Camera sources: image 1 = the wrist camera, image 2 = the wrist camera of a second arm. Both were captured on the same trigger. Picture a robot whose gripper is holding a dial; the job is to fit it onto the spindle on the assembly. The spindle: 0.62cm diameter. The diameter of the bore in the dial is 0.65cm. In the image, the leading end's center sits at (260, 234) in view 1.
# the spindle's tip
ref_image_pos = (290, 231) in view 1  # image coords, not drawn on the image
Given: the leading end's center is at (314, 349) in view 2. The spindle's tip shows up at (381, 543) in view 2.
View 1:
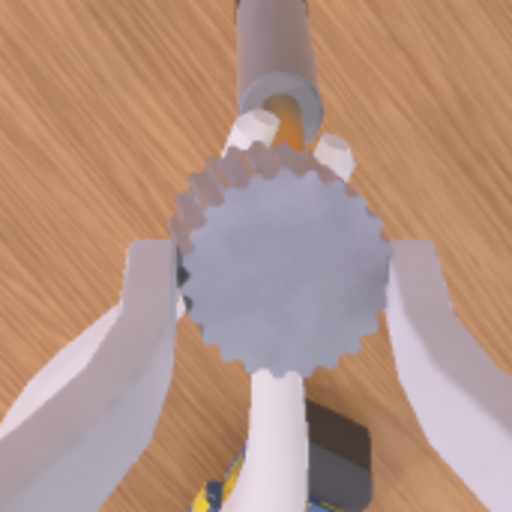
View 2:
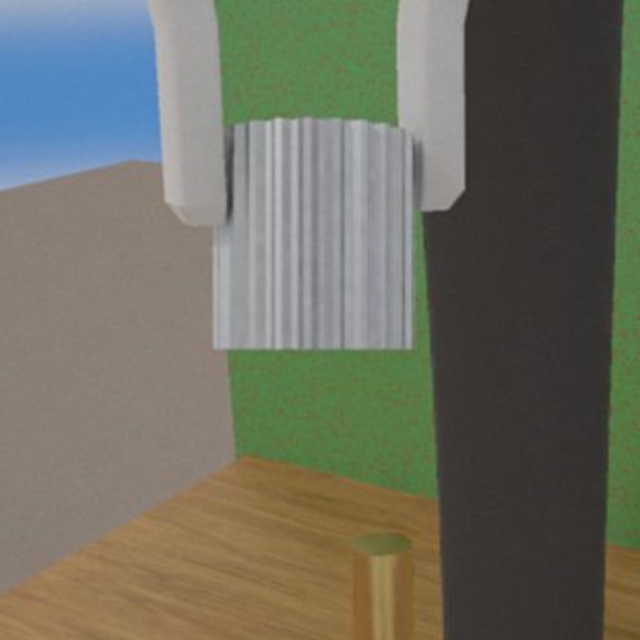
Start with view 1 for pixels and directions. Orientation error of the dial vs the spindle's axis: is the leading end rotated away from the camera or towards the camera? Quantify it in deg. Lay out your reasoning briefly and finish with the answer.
Leading end at (260, 234)
20 mm back along its center line: (286, 273)
If it were straight, that would be at (264, 315)
The difference has a component of 38.3 px towards the camera
At about 9.61 px/mm, that's 38.3 / 9.61 = 4.0 mm
Its rear end leans asin(4.0 / 20) = 12° that way, so its leading end points away from the camera
Final answer: away, 12 degrees
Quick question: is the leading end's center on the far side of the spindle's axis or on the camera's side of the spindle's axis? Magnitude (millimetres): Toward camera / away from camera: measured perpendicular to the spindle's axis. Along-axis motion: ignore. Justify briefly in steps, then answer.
View 1: leading end at (260, 234), spindle at (290, 231)
View 2: leading end at (314, 349), spindle at (381, 543)
Let g be the gap along the axis, d the offset away from view 1's camera, and s the offset to the right in view 1
s ≈ -3.4 mm
In view 1 it looks 0.0 mm out along the axis: 0.38 g + 0.92 d + 0.02 s = 0.0
In view 2 it looks 19.3 mm out along the axis: 0.93 g - 0.34 d + 0.16 s = 19.3
Solving: g = 18.6 mm, d = -7.6 mm
Final answer: camera's side, 7.6 mm
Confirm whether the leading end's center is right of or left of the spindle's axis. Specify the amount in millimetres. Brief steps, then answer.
Leading end at (260, 234), spindle at (290, 231)
Gap along the axis ≈ 18.6 mm
Pushed straight on, it lands at (258, 173)
Its miss has a component of 28.7 px left
Scale that way ≈ 8.54 px/mm
Offset = 28.7 / 8.54 = 3.4 mm
Final answer: left, 3.4 mm
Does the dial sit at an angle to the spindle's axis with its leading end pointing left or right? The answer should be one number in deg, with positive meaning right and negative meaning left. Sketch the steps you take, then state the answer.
Leading end at (260, 234)
20 mm back along its center line: (286, 273)
If it were straight, that would be at (264, 315)
The difference has a component of 24.9 px right
At about 10.62 px/mm, that's 24.9 / 10.62 = 2.3 mm
Its rear end leans asin(2.3 / 20) = 7° that way, so its leading end points left
Final answer: -7
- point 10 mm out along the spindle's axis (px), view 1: (293, 265)
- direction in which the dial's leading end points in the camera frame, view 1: [-0.04, -0.21, 0.98]
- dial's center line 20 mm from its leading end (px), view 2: (314, 149)
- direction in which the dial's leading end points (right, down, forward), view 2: [0.00, 1.00, -0.01]
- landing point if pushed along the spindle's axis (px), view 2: (320, 524)
